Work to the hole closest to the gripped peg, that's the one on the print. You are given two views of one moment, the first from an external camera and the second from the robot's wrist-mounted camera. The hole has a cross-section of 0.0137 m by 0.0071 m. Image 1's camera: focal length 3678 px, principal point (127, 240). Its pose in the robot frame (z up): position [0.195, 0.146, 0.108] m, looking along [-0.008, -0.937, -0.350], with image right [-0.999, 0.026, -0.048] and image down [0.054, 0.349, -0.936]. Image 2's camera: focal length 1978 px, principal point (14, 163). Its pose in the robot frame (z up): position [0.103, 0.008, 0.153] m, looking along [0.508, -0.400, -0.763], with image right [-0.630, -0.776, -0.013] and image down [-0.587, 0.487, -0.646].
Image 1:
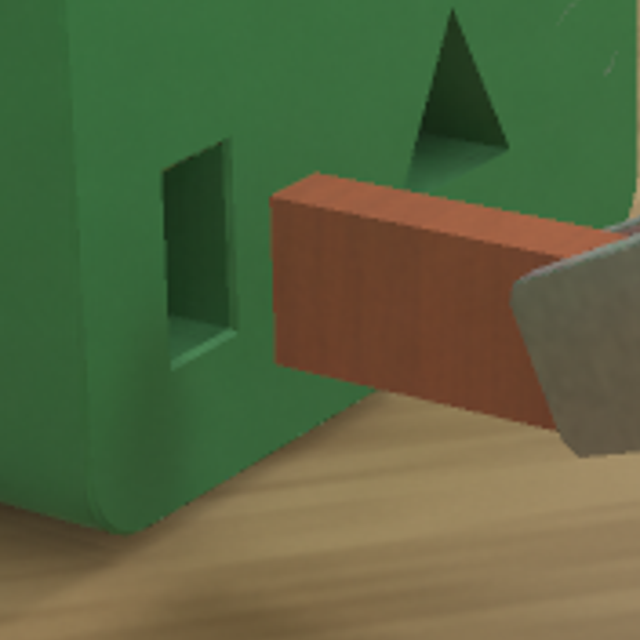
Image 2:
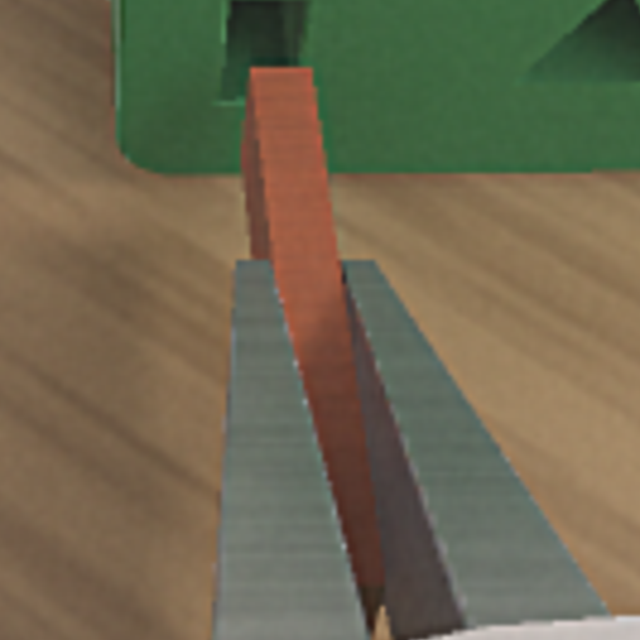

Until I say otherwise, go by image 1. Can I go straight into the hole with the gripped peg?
Yes. It's lined up and straight, so guide it straight in.
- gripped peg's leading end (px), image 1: (295, 268)
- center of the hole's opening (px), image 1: (200, 253)
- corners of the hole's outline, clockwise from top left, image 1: (165, 174), (227, 144), (234, 329), (174, 363)
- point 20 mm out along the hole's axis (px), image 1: (447, 308)
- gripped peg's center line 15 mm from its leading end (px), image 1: (486, 310)
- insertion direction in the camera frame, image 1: [-0.79, -0.18, 0.58]
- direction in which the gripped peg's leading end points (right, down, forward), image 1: [-0.80, -0.18, 0.58]
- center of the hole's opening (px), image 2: (262, 53)
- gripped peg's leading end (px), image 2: (274, 112)
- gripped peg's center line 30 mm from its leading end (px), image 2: (310, 390)
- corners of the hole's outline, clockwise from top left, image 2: (229, 2), (307, 1), (293, 102), (219, 103)
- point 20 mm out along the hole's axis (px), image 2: (281, 221)
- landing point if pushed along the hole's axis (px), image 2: (267, 52)
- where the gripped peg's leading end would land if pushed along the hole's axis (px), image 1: (204, 248)
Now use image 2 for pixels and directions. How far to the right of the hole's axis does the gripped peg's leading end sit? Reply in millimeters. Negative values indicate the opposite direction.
0.5
